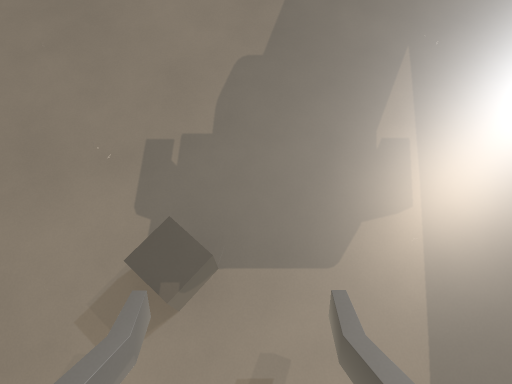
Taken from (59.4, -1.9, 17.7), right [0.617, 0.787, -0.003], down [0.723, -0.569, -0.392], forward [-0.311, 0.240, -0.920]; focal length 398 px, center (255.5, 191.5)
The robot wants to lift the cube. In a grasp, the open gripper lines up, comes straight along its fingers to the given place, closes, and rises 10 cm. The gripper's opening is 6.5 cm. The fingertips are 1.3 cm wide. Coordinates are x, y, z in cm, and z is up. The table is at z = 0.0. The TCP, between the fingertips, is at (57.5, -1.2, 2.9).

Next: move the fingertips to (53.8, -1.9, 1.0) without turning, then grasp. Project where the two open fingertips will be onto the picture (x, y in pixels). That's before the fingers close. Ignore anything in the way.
(100, 251) and (252, 250)

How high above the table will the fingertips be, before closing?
1.0 cm

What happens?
It's held firmly, and lifts cleanly.

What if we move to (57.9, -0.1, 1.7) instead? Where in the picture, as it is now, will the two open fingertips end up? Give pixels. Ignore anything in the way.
(187, 298) and (354, 298)

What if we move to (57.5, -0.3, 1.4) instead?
(177, 294) and (340, 294)

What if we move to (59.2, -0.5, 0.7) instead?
(201, 334) and (363, 334)

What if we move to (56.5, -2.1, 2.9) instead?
(113, 298) and (293, 297)
